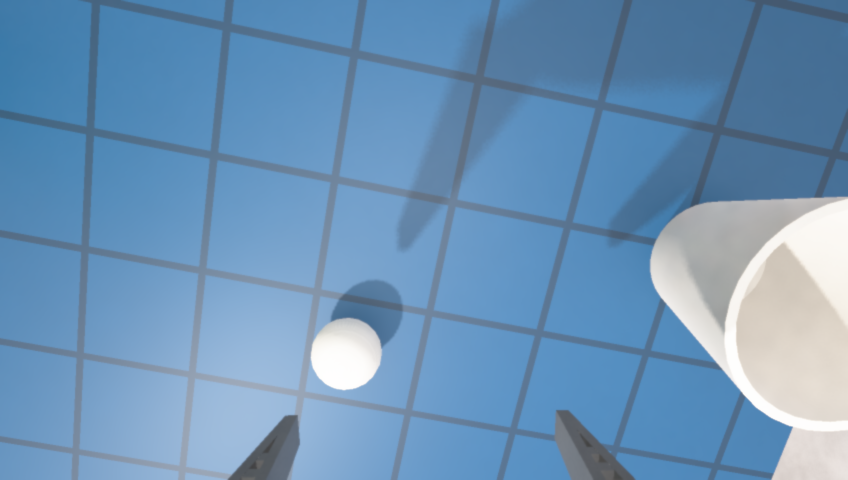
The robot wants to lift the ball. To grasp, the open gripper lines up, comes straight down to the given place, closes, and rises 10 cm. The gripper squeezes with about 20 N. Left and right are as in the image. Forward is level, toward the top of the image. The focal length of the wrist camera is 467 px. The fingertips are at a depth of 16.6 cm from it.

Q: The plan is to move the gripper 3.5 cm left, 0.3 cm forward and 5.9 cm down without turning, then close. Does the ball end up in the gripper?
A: Yes

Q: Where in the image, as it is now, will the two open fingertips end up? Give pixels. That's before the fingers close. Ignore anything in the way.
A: (255, 348) and (446, 344)

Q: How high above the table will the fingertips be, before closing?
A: 1.6 cm
